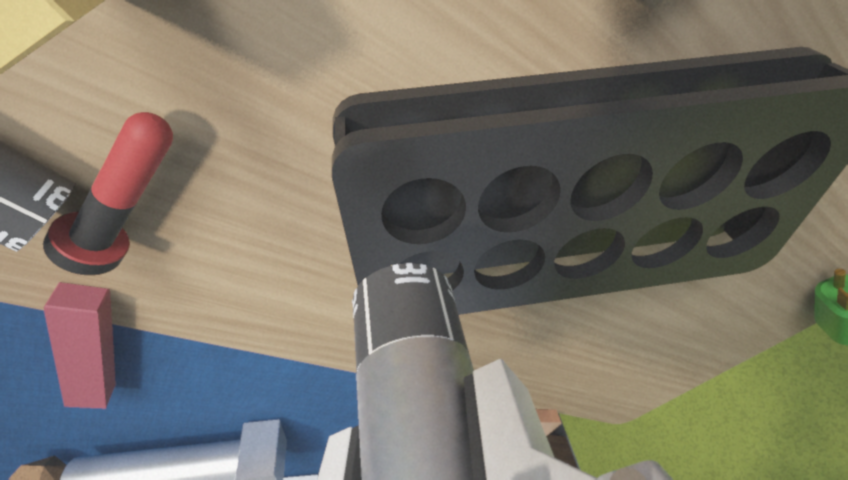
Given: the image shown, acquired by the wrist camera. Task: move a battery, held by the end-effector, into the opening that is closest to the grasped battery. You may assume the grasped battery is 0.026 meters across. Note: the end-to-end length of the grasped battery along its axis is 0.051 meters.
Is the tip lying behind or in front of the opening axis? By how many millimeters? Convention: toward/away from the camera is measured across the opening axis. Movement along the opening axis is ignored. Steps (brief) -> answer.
Tip at (402, 297), opening at (424, 213)
Gap along the axis ≈ 29.7 mm
Pushed straight in, it lands at (392, 222)
Its miss has a component of 3.8 px away from the viewer
Scale that way ≈ 2.41 px/mm
Offset = 3.8 / 2.41 = 1.6 mm
Final answer: Behind, 1.6 mm
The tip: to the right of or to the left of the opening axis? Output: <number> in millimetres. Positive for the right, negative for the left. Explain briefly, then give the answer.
Tip at (402, 297), opening at (424, 213)
Gap along the axis ≈ 29.7 mm
Pushed straight in, it lands at (392, 222)
Its miss has a component of 32.8 px to the left
Scale that way ≈ 3.2 px/mm
Offset = 32.8 / 3.2 = 10.2 mm
Final answer: -10.2
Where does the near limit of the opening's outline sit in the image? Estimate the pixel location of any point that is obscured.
(419, 178)
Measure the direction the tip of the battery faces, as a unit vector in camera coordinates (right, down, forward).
[-0.16, -0.67, 0.72]
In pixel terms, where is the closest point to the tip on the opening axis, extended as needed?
(440, 286)
